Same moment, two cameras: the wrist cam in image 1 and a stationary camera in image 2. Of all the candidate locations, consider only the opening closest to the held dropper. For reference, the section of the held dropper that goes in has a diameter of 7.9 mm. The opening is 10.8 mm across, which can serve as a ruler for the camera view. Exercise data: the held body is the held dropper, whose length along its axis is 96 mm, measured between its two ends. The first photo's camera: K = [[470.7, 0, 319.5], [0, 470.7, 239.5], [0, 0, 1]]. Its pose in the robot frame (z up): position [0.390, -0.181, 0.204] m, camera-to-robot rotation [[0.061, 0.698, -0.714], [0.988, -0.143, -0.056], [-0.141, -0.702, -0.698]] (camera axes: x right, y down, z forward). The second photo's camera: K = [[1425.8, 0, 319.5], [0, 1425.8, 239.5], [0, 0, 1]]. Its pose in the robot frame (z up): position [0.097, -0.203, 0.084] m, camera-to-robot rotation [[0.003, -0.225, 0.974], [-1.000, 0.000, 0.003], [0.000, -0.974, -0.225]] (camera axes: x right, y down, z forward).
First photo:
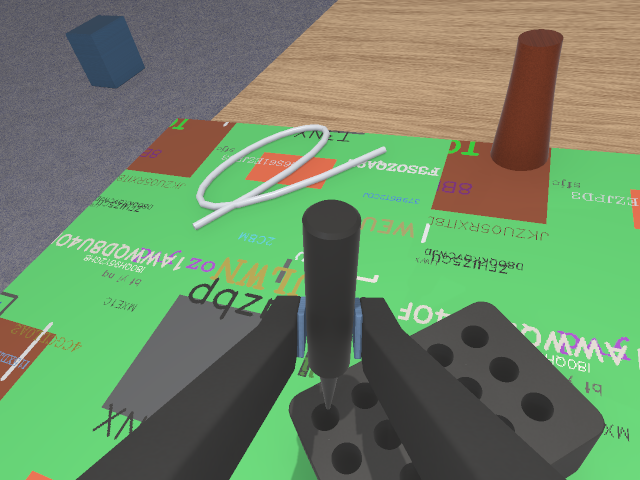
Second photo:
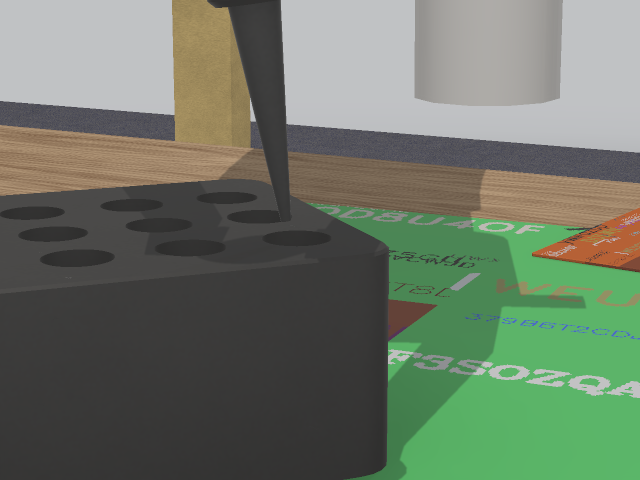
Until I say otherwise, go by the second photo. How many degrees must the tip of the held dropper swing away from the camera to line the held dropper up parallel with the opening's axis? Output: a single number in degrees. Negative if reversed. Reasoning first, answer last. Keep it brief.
If it were straight, the held dropper would be seen about 78° from end-on
It's seen about 79° from end-on
Its top leans 79 - 78 = 1° further from the camera, so its tip points nearer to the camera
Final answer: +1
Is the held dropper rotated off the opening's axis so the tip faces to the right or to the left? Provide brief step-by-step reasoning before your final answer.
Tip at (286, 220)
30 mm back along its center line: (257, 23)
If it were straight, that would be at (284, 21)
The difference has a component of 27.8 px to the left
At about 6.79 px/mm, that's 27.8 / 6.79 = 4.1 mm
Its top leans asin(4.1 / 30) = 8° that way, so its tip points to the right
Final answer: right
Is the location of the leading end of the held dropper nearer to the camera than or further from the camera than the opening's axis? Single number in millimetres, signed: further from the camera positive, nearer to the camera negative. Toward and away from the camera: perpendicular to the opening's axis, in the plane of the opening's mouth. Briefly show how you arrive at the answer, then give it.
The second photo: tip at (286, 220), opening at (296, 238)
The first photo: tip at (328, 407), opening at (325, 416)
Let g be the gap along the axis, d the offset away from the second photo's camera, and s the offset to the right in the second photo
s ≈ -1.6 mm
In the second photo it looks 2.7 mm out along the axis: 0.97 g + 0.22 d = 2.7
In the first photo it looks 2.7 mm out along the axis: 0.43 g - 0.89 d + 0.17 s = 2.7
Solving: g = 3.2 mm, d = -1.8 mm
Final answer: -1.8
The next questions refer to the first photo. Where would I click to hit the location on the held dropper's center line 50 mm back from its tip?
(329, 331)
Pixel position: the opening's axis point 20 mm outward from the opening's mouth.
(317, 391)
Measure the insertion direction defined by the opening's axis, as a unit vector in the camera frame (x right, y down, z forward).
[0.14, 0.70, 0.70]
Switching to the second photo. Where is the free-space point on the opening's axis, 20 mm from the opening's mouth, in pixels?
(296, 108)
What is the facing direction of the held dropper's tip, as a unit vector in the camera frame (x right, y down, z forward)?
[0.14, 0.97, 0.21]
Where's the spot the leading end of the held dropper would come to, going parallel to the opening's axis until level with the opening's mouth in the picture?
(286, 240)
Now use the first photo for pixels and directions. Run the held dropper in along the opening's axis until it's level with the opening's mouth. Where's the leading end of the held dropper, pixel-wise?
(329, 411)
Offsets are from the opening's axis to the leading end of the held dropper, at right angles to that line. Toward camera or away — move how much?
1.5 mm toward the camera.
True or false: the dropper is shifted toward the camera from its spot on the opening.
False
